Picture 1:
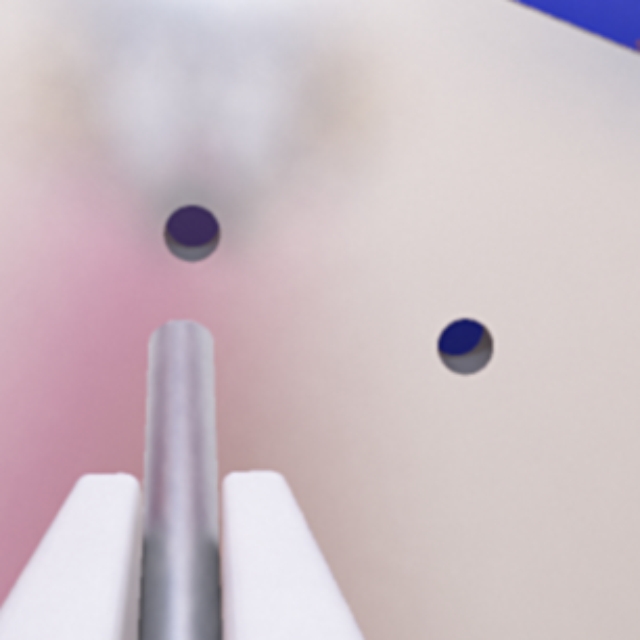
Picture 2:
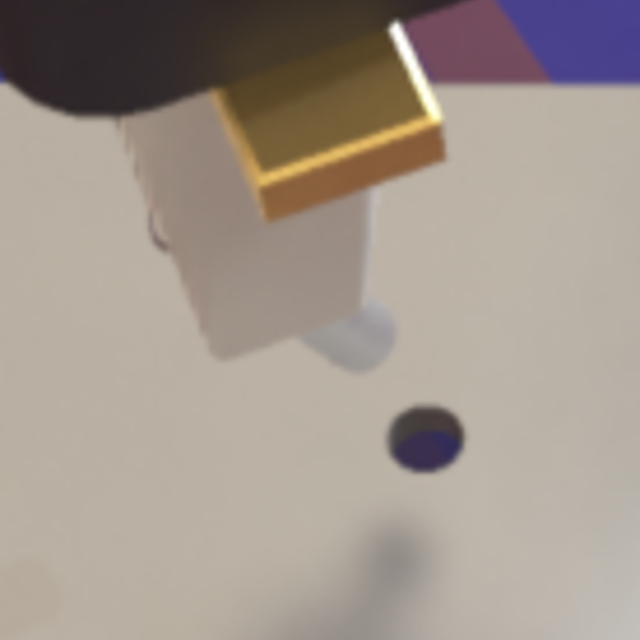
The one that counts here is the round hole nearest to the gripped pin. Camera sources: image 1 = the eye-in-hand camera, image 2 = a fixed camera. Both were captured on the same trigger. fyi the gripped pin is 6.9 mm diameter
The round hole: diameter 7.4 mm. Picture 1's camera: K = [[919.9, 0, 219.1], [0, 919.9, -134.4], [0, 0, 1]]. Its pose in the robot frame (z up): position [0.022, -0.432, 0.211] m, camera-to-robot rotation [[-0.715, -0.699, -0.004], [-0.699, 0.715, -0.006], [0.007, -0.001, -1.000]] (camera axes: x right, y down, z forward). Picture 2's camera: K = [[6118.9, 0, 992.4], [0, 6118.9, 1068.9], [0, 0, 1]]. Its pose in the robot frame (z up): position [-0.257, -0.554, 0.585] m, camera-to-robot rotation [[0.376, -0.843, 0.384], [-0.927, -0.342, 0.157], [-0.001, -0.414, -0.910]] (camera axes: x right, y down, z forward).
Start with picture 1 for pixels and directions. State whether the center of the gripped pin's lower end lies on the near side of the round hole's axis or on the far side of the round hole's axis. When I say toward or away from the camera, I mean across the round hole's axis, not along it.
far side

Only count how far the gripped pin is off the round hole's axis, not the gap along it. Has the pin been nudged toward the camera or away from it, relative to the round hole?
Away from it

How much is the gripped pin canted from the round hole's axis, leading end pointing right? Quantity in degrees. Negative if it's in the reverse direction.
-3

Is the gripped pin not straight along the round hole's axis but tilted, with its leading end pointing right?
no

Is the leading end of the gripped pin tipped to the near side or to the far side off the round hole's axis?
near side

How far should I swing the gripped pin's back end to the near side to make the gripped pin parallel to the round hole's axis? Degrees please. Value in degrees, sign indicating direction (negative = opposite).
25

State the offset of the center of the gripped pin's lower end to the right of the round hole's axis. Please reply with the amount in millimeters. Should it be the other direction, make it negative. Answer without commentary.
-0.5

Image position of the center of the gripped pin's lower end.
(181, 337)

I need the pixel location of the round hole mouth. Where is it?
(192, 233)

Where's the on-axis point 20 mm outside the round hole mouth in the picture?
(187, 308)

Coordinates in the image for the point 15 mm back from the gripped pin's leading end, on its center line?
(180, 479)

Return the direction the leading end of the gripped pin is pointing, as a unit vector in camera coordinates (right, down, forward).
[-0.04, -0.42, 0.91]

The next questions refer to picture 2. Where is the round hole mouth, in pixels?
(425, 439)

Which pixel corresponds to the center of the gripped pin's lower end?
(366, 339)

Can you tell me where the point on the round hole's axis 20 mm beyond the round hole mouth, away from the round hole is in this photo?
(406, 325)

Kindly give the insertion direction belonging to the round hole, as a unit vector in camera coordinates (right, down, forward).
[0.00, 0.41, 0.91]

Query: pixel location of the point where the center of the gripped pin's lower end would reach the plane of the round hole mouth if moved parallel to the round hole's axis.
(385, 445)

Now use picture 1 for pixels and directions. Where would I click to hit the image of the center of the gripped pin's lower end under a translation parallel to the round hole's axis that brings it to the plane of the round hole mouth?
(186, 262)
